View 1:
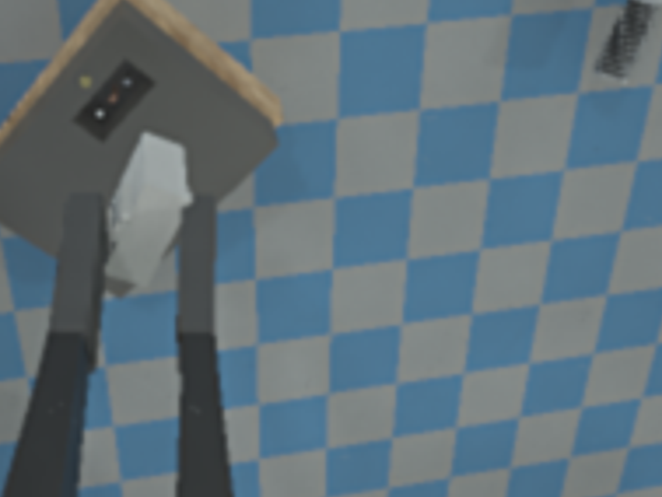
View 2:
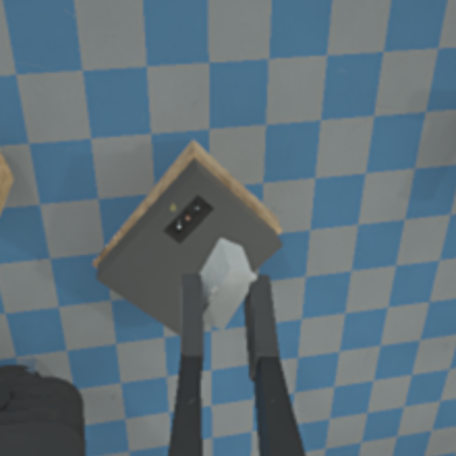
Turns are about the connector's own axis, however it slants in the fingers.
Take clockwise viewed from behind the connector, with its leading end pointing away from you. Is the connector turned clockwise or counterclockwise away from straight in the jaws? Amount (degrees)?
24° clockwise
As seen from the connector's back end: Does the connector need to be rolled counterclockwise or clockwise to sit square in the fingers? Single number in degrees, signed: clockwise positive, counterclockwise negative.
-24
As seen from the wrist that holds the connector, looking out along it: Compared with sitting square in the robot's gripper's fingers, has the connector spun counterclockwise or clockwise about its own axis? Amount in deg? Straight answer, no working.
24° clockwise
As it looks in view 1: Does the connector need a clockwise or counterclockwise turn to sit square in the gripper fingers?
counterclockwise
